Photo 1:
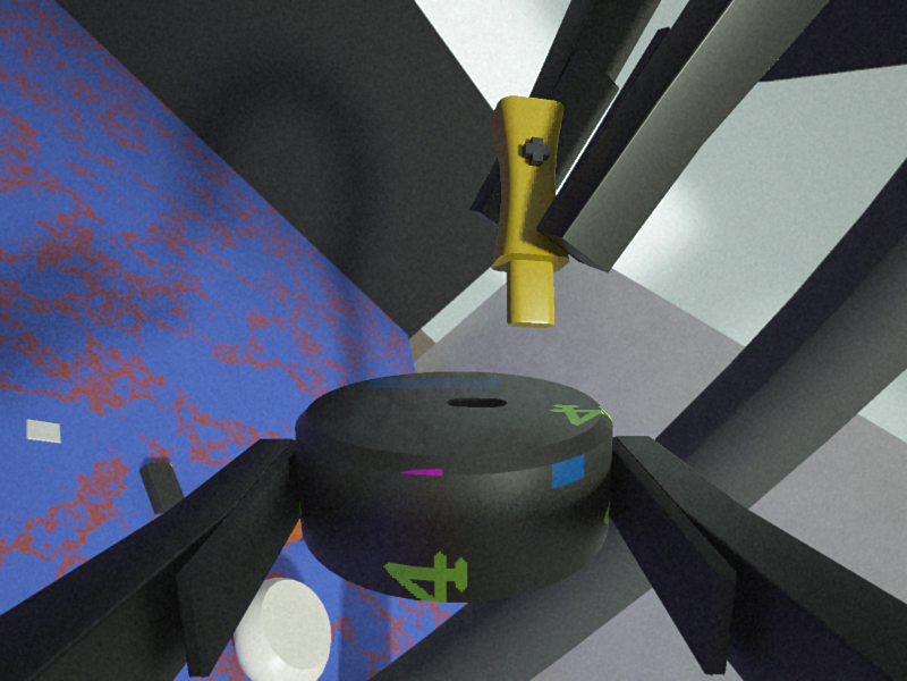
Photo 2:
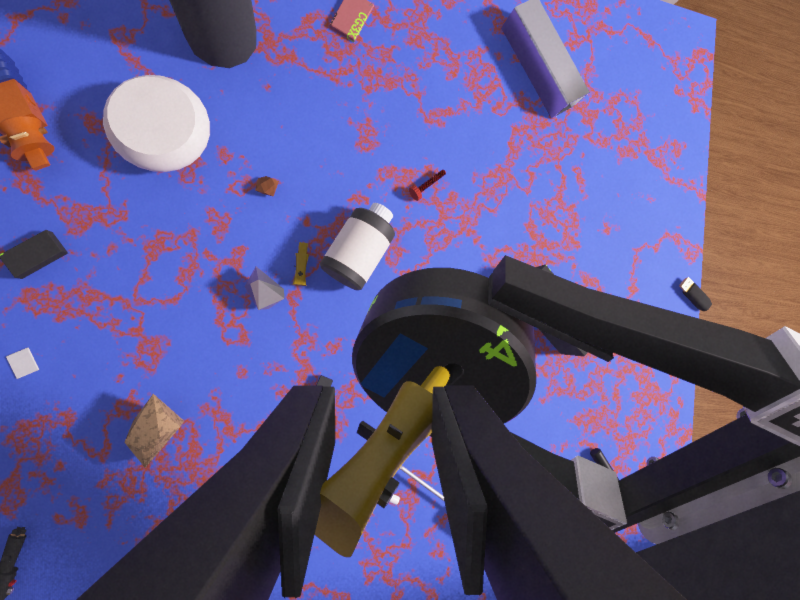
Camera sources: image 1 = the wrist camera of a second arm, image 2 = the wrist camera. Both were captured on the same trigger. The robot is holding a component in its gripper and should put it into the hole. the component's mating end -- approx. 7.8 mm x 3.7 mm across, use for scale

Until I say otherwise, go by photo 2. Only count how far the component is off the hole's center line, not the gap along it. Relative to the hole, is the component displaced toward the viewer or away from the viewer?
Toward the viewer
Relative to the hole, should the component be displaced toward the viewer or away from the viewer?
Away from the viewer
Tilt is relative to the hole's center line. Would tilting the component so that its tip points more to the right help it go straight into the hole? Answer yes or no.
no
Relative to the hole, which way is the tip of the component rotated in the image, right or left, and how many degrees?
Right, 17.4 degrees
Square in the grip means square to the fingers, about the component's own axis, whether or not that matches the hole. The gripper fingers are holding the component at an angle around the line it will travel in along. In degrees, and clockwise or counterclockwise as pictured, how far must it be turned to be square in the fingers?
15.4 degrees, counterclockwise
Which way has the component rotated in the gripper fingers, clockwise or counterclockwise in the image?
Clockwise
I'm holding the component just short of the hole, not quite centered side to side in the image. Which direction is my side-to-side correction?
Rightward.
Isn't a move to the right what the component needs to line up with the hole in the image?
Yes
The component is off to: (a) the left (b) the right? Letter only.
a
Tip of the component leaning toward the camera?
No
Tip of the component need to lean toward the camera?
Yes
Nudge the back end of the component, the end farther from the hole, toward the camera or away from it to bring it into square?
Away from it
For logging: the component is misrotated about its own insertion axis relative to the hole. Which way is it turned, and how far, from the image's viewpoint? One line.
counterclockwise 14.5 degrees
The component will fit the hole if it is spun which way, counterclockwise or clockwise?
clockwise
